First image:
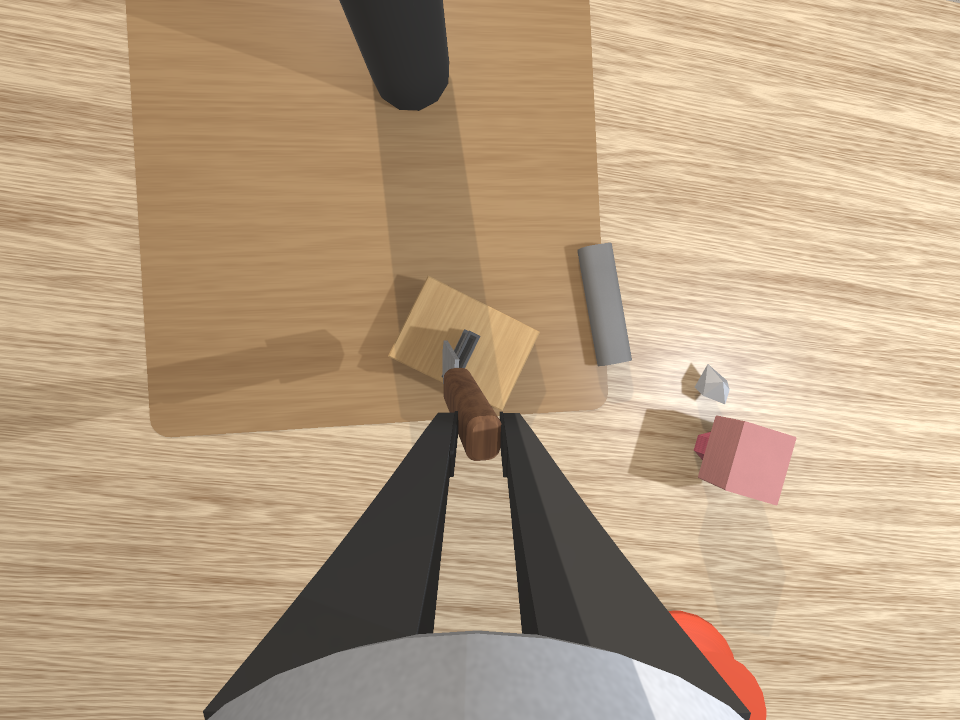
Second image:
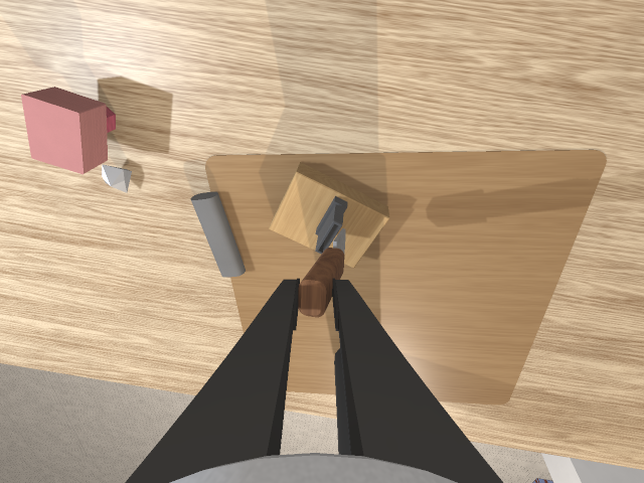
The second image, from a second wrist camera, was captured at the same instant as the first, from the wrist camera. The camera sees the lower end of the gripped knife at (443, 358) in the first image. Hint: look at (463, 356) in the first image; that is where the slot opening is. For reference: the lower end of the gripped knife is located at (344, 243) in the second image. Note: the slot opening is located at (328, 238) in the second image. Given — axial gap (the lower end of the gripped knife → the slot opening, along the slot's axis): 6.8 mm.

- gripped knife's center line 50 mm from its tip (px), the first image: (458, 388)
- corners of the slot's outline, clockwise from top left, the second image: (334, 223), (339, 226), (322, 252), (318, 250)
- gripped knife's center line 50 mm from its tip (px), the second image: (332, 264)
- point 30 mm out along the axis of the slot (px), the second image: (325, 261)
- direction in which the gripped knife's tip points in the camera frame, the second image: [0.23, -0.24, 0.94]
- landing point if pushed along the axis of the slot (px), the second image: (344, 238)
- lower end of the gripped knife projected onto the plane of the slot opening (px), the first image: (443, 358)
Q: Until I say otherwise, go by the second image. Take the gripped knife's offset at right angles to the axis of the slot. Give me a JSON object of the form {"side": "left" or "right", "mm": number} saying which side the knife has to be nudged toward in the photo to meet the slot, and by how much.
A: {"side": "left", "mm": 13}
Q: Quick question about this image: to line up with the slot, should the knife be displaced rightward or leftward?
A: It should be displaced leftward.
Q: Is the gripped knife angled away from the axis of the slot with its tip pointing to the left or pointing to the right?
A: right
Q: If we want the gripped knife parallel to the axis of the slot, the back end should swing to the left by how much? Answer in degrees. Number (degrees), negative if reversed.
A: -9
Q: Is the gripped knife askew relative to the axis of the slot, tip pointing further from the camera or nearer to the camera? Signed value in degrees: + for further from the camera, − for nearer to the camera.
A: 17
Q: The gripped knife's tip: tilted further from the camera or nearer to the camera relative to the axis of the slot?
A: further
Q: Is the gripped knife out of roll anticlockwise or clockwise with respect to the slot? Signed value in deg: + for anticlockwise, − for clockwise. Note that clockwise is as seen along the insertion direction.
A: 27
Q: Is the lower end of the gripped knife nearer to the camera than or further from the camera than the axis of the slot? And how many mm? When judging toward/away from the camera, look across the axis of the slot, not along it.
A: nearer, 2 mm
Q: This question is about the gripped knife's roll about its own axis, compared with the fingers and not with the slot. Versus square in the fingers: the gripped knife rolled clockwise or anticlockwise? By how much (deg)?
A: clockwise, 2 degrees
